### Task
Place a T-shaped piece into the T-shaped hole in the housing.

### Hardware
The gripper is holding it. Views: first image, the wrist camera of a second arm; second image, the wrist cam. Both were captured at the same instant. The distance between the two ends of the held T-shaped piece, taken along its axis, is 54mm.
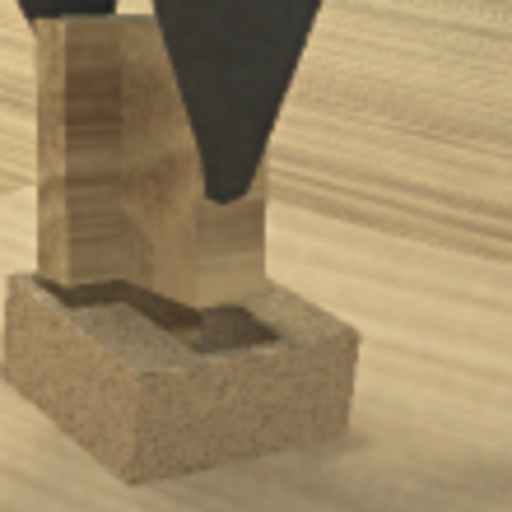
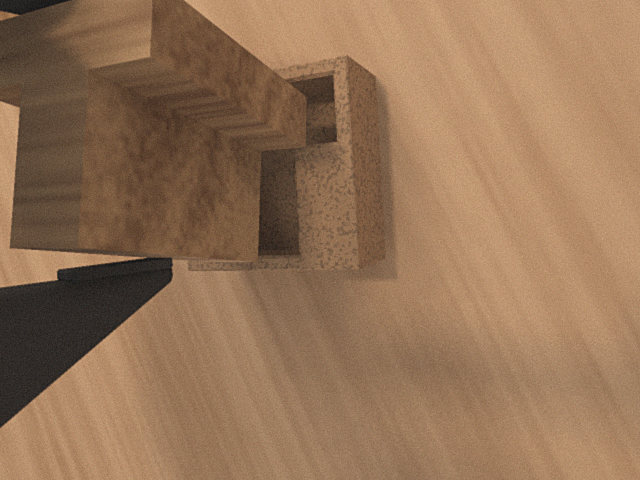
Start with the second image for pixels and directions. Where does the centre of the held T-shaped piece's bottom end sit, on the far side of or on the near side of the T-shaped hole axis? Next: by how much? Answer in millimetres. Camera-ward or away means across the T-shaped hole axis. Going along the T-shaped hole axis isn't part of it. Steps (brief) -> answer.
The second image: leading end at [233, 183], T-shaped hole at [259, 172]
The first image: leading end at [175, 281], T-shaped hole at [181, 303]
Let g be the gap along the axis, d the offset away from the second image's camera, and s the offset downward in the second image
s ≈ 3.3 mm
In the second image it looks 6.5 mm out along the axis: 0.5 g + 0.86 d - 0.02 s = 6.5
In the first image it looks 4.3 mm out along the axis: 0.92 g - 0.18 d - 0.34 s = 4.3
Solving: g = 6.6 mm, d = 3.8 mm
So: Far side, 3.8 mm
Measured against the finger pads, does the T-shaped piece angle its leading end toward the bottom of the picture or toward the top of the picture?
Down
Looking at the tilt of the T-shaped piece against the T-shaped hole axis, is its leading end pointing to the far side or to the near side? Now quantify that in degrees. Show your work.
If it were straight, the T-shaped piece would be seen about 33° from end-on
It's seen about 35° from end-on
Its back end leans 35 - 33 = 2° to the far side, so its leading end points to the near side
So: Near side, 2°
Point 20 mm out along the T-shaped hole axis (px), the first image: [190, 214]
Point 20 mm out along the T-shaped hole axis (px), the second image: [216, 169]
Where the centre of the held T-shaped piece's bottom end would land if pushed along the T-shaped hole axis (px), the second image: [247, 184]
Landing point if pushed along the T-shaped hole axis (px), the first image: [172, 311]
